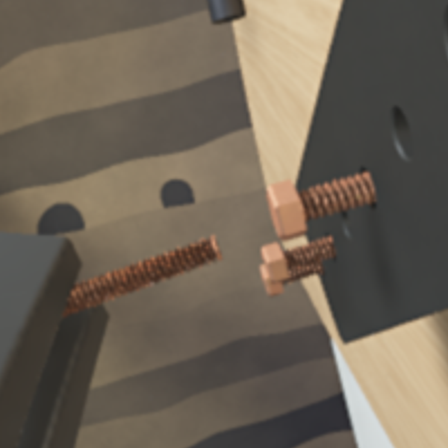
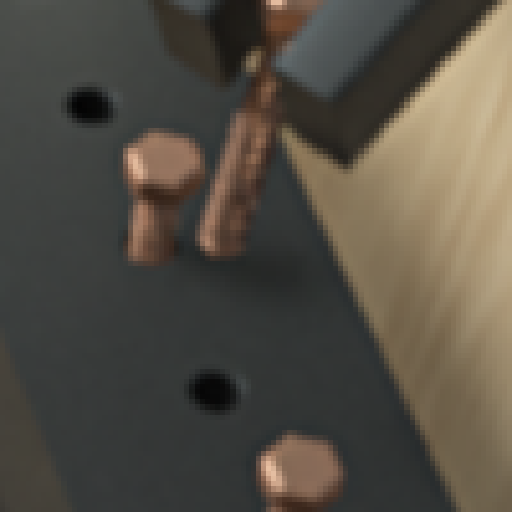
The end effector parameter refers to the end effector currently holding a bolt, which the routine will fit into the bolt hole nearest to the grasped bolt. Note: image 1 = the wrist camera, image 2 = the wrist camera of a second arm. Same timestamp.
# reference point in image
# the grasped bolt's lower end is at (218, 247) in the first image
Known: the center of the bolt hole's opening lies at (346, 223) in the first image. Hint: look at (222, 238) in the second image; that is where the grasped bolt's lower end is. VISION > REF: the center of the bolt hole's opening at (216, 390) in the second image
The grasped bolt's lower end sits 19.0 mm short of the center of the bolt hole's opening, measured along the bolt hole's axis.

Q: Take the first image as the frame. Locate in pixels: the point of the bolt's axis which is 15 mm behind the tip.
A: (120, 282)
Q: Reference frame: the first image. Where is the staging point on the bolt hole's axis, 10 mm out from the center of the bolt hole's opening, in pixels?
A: (281, 241)
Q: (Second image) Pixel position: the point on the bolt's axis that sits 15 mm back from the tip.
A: (259, 125)
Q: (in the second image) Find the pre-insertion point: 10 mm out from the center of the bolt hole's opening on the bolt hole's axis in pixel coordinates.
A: (230, 319)
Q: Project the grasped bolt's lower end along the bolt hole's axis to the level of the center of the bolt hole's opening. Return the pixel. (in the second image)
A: (195, 378)
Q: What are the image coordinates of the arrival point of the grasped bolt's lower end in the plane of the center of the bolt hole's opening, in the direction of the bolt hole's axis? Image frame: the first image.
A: (345, 211)
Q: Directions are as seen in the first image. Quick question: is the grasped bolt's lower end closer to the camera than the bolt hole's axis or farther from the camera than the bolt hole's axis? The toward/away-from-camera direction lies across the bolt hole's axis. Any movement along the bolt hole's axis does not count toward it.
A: Closer
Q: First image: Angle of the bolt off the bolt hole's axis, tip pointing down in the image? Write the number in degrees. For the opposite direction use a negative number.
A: -3.7
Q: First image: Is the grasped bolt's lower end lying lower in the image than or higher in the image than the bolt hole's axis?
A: Higher
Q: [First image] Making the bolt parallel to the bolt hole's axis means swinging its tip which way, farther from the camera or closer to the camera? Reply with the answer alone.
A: Farther
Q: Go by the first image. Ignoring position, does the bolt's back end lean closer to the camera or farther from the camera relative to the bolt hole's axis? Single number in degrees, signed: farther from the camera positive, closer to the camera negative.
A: 4.0
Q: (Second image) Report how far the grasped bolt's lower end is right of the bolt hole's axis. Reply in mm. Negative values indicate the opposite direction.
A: -2
